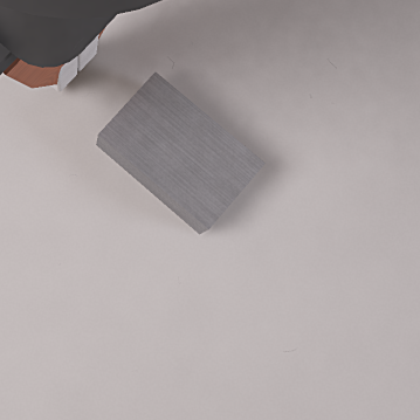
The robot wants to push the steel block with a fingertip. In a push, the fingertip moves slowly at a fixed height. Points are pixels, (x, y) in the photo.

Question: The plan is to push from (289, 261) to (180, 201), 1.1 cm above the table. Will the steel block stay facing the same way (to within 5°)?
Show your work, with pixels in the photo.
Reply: In the photo, it goes mostly left.
The center of mass is at (177, 153).
The push's line passes below the center of mass.
Pushing left, below the center of mass, turns it clockwise.
Answer: No.
